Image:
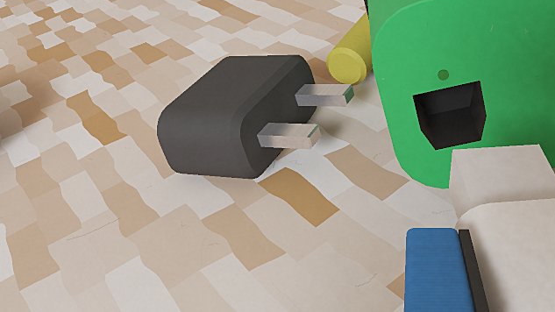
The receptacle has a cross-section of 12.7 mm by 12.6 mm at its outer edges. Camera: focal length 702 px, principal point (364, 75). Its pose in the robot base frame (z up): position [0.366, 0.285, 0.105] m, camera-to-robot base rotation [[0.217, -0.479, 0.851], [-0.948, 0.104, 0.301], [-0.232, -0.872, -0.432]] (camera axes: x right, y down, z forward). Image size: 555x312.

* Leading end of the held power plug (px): (490, 180)
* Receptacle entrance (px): (452, 117)
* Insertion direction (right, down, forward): [-0.02, -0.44, 0.90]
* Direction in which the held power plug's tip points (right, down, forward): [-0.11, -0.52, 0.84]
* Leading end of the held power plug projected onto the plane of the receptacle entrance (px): (460, 86)
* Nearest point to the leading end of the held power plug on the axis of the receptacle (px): (479, 216)
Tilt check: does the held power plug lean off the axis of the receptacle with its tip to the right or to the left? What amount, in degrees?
Left, 3°
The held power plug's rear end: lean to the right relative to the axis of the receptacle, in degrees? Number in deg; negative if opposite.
3
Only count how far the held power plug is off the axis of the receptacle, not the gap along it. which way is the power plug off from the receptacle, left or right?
right
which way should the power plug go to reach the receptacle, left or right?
left
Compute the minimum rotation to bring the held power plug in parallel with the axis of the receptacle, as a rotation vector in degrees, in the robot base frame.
[-2, 7, -4]
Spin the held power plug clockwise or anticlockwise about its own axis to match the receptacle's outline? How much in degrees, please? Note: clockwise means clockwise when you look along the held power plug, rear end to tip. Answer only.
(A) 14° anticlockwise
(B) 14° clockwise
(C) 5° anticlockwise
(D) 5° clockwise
A
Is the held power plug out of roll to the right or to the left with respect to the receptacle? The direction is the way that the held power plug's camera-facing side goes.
Right
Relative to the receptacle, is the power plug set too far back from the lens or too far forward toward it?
Too far forward toward the lens, 5.7 mm.
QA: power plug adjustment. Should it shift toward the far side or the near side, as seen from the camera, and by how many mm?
Far side, 5.7 mm
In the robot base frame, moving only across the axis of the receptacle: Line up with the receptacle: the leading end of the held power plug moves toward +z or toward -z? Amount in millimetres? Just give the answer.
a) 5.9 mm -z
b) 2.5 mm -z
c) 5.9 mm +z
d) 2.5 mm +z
a
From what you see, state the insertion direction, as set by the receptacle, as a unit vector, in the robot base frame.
[0.97, 0.25, 0.00]
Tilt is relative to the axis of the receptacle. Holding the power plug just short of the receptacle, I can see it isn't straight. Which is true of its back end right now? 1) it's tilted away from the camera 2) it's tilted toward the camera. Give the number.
1
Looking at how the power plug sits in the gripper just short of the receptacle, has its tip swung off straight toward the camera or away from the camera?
Its tip has swung 7° toward the camera.
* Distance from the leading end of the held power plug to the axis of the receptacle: 6.5 mm
